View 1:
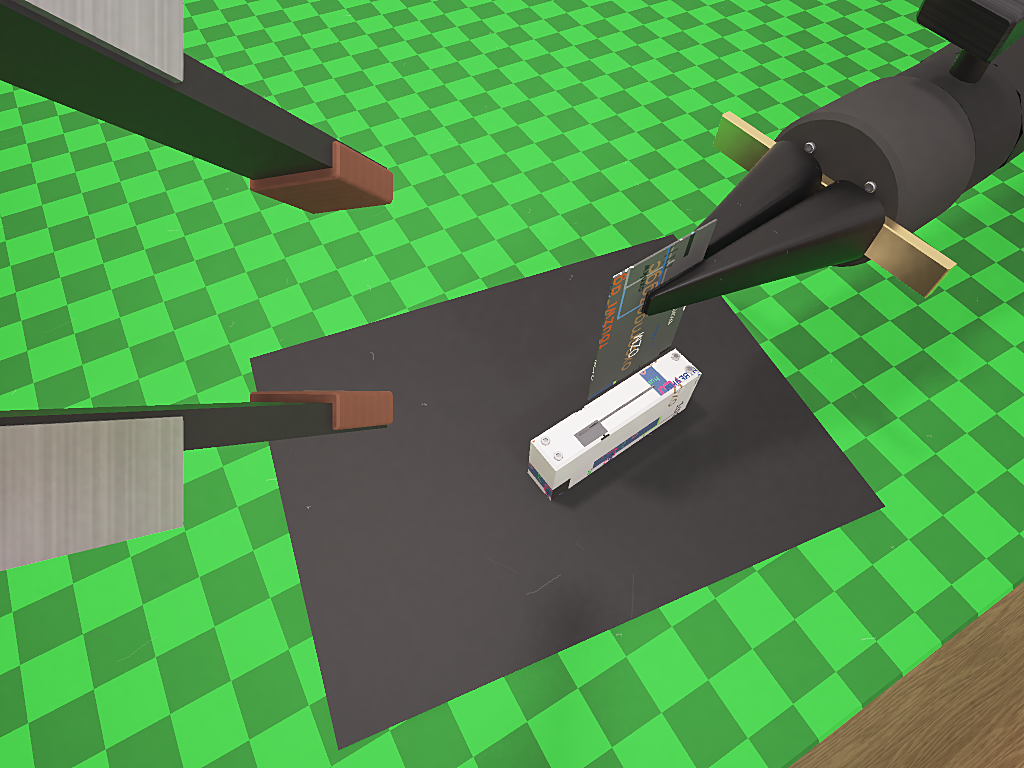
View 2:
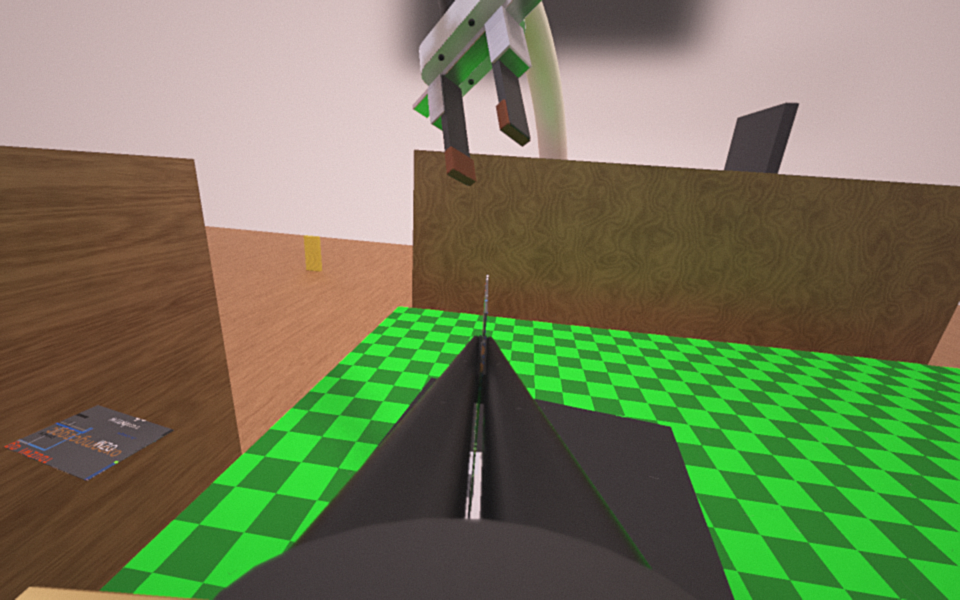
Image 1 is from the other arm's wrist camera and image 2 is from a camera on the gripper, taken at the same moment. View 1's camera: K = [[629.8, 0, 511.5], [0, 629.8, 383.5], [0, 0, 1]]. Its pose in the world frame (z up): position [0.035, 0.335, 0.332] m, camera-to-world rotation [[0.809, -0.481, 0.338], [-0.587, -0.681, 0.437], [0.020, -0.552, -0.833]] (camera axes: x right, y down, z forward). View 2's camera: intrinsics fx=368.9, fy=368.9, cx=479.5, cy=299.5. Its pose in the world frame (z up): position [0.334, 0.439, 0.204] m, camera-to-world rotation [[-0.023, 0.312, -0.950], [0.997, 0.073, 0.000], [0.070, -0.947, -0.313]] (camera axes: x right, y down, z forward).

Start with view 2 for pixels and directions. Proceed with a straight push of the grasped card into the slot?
Yes. It's lined up and straight, so slide it straight in.
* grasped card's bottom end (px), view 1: (629, 373)
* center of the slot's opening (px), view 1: (618, 409)
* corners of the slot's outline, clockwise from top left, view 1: (579, 433), (652, 385), (654, 387), (581, 435)
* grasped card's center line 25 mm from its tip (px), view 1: (638, 342)
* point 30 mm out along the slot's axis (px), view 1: (627, 378)
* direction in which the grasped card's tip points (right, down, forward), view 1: [-0.01, 0.55, 0.84]
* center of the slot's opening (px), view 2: (468, 518)
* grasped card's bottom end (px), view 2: (473, 463)
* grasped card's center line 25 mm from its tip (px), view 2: (476, 418)
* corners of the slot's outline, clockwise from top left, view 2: (469, 478), (472, 478), (467, 571), (463, 571)
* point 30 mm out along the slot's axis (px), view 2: (472, 471)
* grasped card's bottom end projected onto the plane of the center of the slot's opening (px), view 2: (468, 519)
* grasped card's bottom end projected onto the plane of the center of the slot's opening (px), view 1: (618, 409)
